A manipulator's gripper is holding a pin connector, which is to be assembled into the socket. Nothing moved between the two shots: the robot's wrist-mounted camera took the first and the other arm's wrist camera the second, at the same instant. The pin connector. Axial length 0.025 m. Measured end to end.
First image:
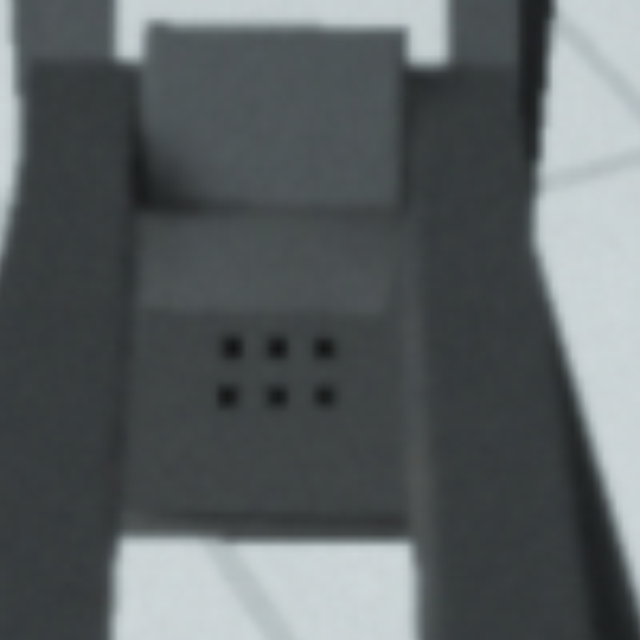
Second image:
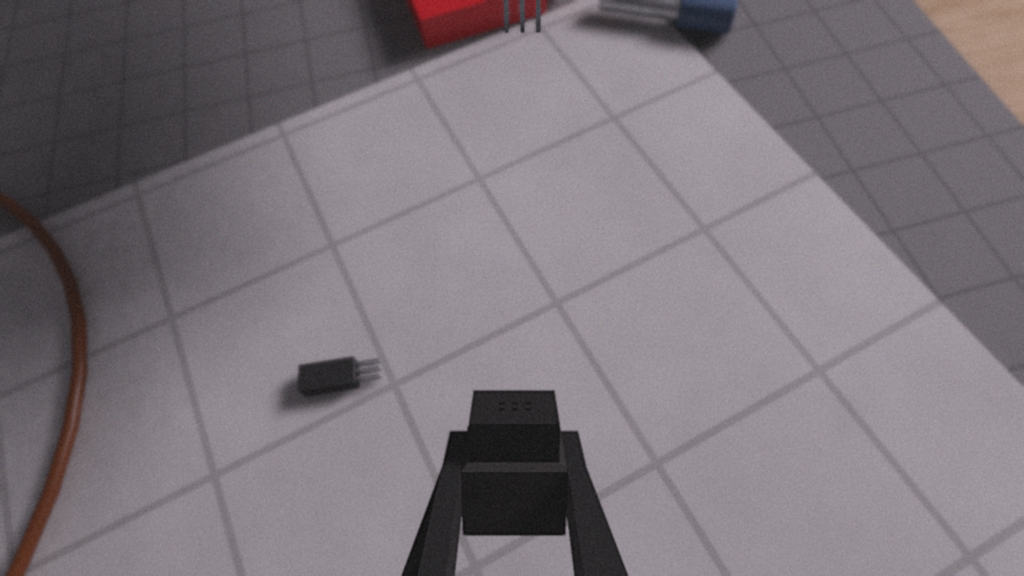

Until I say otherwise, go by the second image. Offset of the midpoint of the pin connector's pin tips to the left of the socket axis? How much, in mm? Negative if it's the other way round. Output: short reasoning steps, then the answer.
Tip at [522, 33], socket at [514, 405]
Gap along the axis ≈ 67.6 mm
Pushed straight in, it lands at [520, 408]
Its miss has a component of 6.7 px to the right
Scale that way ≈ 5.12 px/mm
Offset = 6.7 / 5.12 = 1.3 mm
=> -1.3
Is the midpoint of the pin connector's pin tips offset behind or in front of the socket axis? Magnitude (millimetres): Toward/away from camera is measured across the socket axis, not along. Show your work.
Tip at [522, 33], socket at [514, 405]
Gap along the axis ≈ 67.6 mm
Pushed straight in, it lands at [520, 408]
Its miss has a component of 2.7 px toward the viewer
Scale that way ≈ 2.39 px/mm
Offset = 2.7 / 2.39 = 1.1 mm
=> In front, 1.1 mm
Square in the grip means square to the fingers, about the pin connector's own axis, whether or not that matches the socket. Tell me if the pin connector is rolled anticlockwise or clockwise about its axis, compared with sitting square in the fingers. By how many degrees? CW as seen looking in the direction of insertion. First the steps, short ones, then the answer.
Across its tip, its midline runs from [504, 33] to [540, 32]
Square in the fingers, that would run from [504, 33] to [540, 32]
So it's rolled about 0°
=> 0°
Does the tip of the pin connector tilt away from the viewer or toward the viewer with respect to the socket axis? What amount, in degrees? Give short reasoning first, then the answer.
If it were straight, the pin connector would be seen about 98° from end-on
It's seen about 91° from end-on
Its rear end leans 98 - 91 = 7° toward the viewer, so its tip points away from the viewer
=> Away, 7°
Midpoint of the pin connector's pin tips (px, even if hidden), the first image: [255, 261]
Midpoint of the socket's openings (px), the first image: [278, 372]
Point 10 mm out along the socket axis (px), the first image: [279, 363]
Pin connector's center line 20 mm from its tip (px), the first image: [271, 147]
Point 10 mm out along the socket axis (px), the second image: [514, 358]
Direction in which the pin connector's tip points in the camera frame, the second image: [0.02, 0.93, 0.38]
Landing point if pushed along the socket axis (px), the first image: [255, 349]
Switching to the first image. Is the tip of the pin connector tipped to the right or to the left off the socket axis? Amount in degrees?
Left, 1°
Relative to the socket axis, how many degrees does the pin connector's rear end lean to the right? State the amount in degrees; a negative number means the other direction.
+1
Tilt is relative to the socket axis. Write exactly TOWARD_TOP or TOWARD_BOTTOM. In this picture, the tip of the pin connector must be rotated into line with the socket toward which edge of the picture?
TOWARD_TOP
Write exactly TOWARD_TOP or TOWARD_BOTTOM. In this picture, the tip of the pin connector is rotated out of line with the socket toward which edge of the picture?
TOWARD_BOTTOM
